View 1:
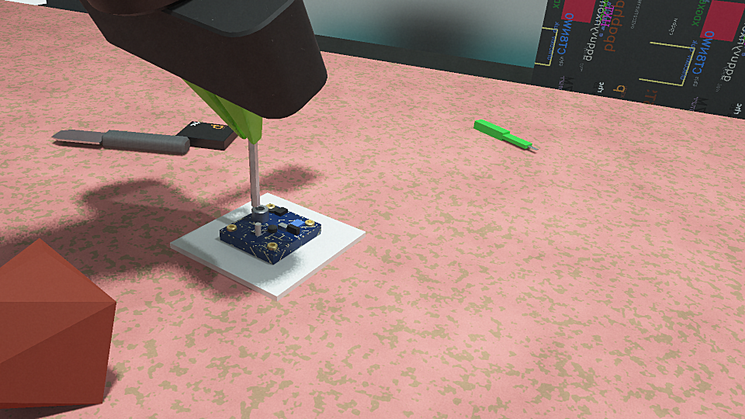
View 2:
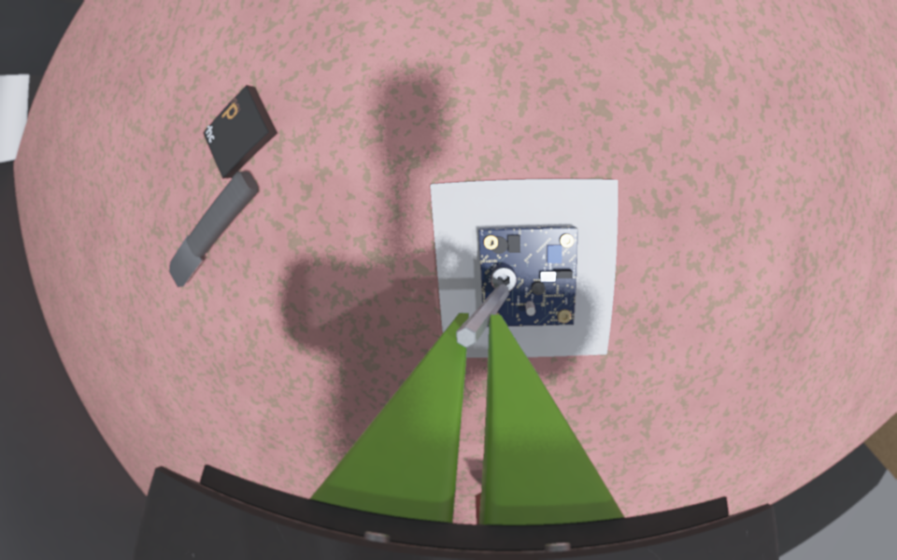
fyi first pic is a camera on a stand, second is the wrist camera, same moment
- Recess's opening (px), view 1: [260, 208]
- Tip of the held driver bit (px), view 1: [255, 206]
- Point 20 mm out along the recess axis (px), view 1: [259, 181]
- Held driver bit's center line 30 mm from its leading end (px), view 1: [253, 161]
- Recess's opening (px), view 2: [503, 280]
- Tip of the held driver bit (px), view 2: [503, 290]
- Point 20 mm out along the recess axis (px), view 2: [504, 295]
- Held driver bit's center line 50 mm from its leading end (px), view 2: [477, 322]
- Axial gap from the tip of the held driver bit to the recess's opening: 3.1 mm
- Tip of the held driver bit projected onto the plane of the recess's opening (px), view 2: [503, 288]
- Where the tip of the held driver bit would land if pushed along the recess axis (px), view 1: [255, 210]

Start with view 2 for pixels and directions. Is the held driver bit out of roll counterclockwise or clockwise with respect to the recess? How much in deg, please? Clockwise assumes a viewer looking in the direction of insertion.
Counterclockwise, 1.4°

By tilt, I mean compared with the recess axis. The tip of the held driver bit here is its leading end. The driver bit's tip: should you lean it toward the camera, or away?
toward

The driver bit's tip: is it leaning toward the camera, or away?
away

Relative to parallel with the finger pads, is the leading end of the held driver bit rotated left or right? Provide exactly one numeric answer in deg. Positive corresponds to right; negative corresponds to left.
13.0

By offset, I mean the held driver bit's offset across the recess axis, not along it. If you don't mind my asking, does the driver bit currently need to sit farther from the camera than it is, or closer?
closer

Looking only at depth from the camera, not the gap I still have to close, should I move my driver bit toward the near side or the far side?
Toward the near side.

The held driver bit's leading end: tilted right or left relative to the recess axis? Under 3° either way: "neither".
Right

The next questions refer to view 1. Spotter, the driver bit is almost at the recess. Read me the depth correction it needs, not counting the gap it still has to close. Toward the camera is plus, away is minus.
-2.4 mm

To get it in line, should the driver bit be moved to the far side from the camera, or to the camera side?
To the far side from the camera, 2.4 mm.
